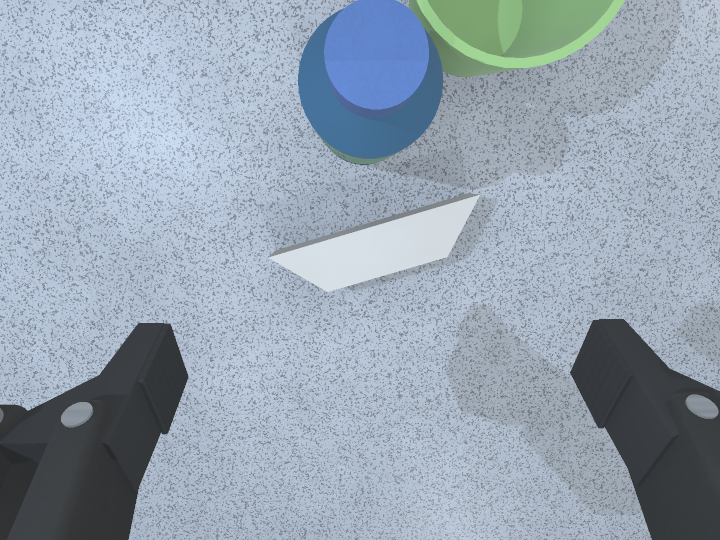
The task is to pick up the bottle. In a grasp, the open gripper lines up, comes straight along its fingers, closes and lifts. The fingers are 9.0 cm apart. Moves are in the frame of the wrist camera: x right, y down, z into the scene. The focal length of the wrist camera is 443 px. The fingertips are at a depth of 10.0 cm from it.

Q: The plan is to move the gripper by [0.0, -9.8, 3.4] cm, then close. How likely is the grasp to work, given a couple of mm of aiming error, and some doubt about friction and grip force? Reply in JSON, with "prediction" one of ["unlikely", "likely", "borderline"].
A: {"prediction": "likely"}

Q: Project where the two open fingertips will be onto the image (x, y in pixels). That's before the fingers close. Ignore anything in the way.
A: [227, 3] and [525, 5]

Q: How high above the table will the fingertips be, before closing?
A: 10.0 cm
